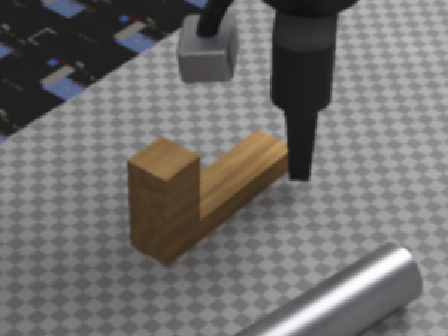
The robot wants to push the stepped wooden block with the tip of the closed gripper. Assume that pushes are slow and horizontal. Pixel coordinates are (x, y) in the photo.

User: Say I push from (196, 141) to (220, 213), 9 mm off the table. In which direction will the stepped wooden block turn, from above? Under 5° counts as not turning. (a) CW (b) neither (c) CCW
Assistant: a
